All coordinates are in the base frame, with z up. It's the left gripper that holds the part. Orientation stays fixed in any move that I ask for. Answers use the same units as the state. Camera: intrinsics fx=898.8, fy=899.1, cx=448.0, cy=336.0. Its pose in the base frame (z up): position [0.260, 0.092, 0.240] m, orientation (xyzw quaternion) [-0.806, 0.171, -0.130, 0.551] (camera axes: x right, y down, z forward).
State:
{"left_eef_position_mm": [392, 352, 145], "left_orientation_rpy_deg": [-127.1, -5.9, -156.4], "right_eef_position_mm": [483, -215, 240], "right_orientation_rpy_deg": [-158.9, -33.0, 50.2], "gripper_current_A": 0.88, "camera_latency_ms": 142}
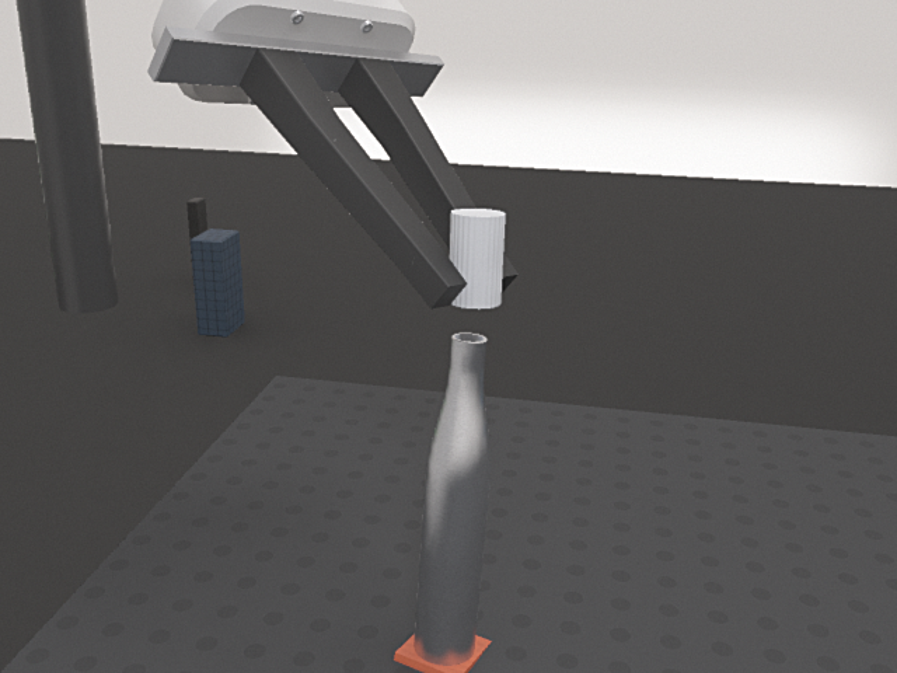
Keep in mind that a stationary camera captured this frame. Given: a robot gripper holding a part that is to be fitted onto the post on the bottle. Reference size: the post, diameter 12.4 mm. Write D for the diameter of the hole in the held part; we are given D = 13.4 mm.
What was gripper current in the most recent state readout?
0.88 A
